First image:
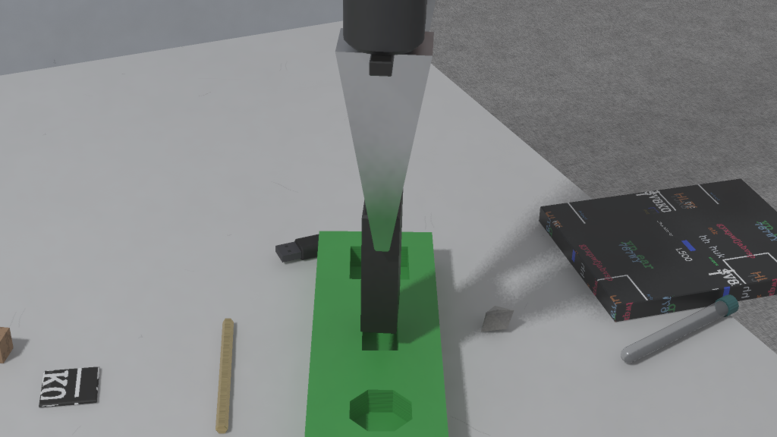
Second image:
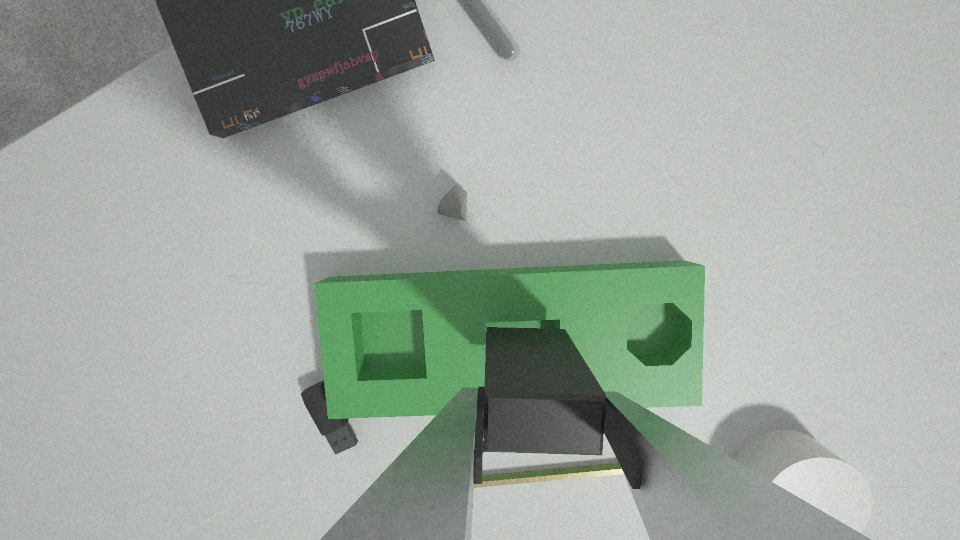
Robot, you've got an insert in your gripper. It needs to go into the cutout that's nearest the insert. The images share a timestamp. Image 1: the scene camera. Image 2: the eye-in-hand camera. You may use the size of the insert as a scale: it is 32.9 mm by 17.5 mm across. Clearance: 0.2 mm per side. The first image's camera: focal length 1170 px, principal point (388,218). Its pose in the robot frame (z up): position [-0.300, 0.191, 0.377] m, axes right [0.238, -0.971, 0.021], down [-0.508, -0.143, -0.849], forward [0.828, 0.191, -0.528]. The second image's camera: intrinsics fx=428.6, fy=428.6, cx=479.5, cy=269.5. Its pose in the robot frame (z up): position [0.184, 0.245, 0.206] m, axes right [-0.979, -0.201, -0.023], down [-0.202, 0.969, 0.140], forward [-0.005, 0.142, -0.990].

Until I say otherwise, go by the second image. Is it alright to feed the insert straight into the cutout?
No. Turn the insert 3.9° anticlockwise, as seen from its back end. Then push it straight in.
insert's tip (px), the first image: (380,314)
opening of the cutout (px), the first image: (380,329)
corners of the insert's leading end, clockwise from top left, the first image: (367,295), (397,297), (394,333), (363,332)
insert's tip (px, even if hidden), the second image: (524,347)
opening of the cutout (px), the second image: (522,340)
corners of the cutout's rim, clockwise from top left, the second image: (484,322), (559,319), (560,358), (486,361)
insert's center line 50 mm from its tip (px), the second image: (537,398)
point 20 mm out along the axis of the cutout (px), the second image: (526,355)
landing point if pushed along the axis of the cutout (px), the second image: (522,340)
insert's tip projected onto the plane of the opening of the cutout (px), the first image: (380,329)
